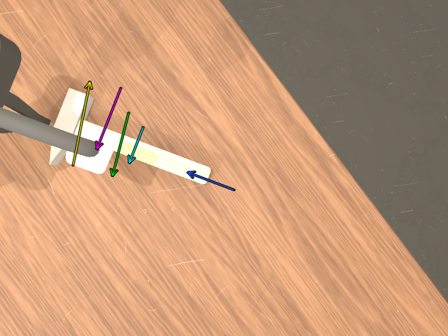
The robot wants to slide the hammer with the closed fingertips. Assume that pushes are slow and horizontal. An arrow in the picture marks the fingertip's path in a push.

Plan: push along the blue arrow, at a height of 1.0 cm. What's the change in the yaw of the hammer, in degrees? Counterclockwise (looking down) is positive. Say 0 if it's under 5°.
0
